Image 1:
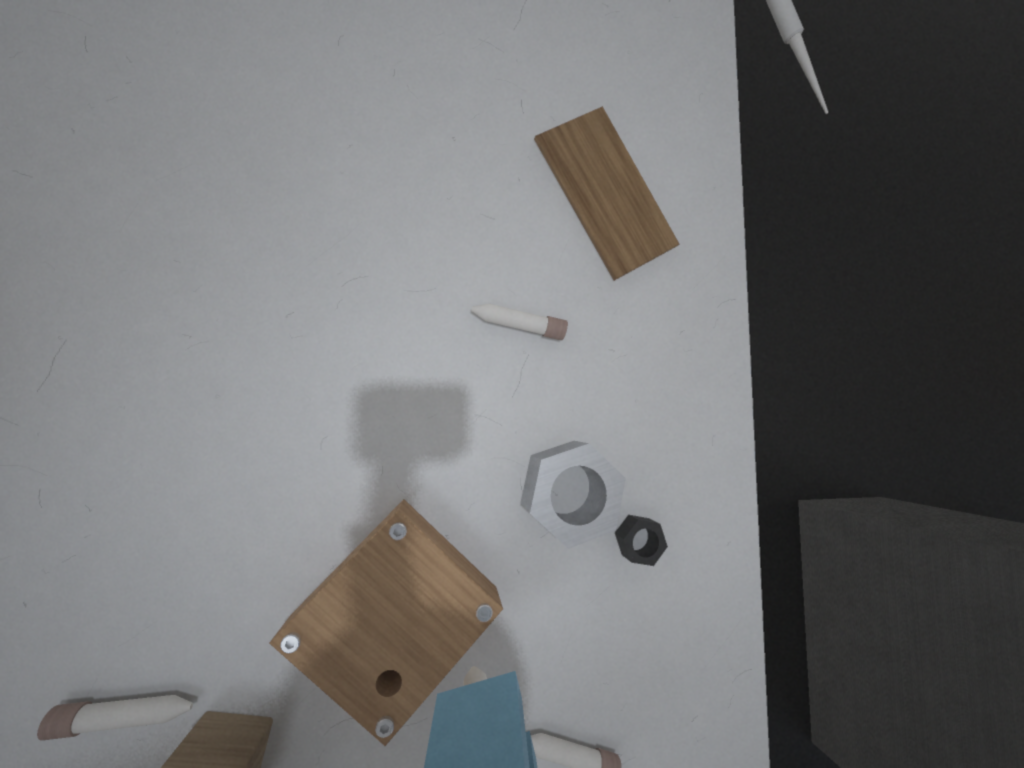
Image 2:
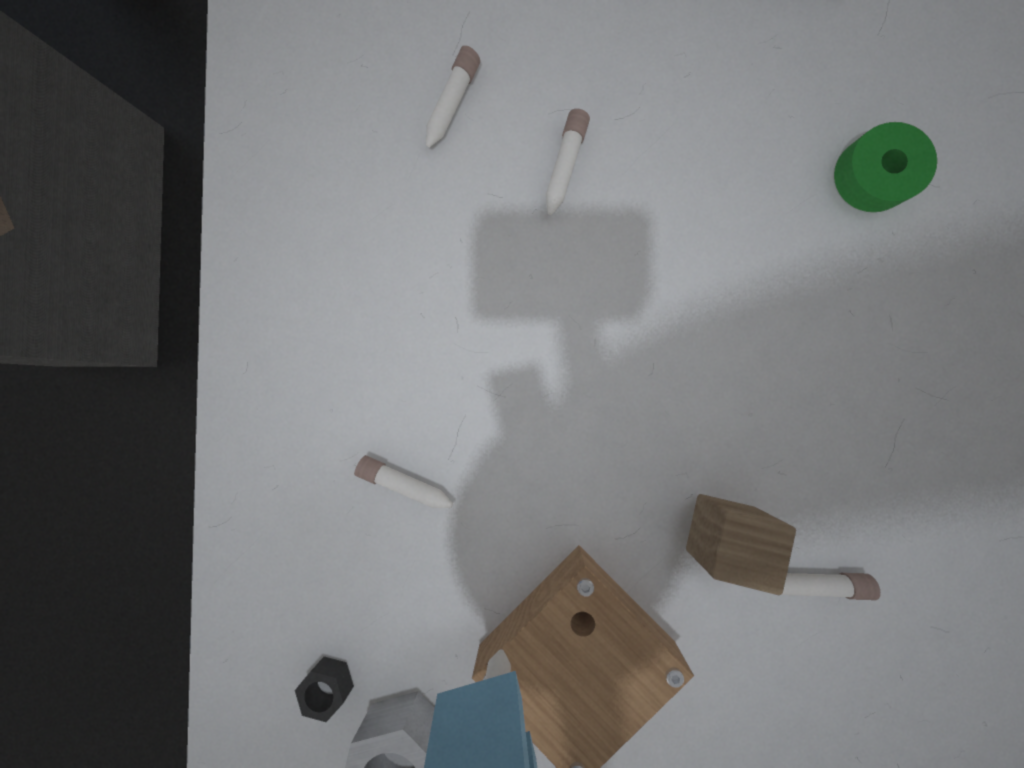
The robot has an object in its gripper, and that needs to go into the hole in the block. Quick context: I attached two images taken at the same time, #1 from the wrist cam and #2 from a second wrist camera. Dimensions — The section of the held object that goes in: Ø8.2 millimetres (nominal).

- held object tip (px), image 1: (473, 669)
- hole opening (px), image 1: (388, 683)
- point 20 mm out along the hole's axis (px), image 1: (380, 724)
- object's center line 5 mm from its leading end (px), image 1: (474, 677)
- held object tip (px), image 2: (501, 652)
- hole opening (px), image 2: (582, 624)
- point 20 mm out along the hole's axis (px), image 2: (590, 659)
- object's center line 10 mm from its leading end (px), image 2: (498, 672)
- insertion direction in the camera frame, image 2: [0.06, 0.03, 1.00]
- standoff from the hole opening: 8.2 mm
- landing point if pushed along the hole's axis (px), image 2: (503, 638)
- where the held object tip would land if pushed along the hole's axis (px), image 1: (471, 655)
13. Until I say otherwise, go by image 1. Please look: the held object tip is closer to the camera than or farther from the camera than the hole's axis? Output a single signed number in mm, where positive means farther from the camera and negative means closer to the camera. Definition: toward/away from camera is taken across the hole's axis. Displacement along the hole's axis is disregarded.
-7.6
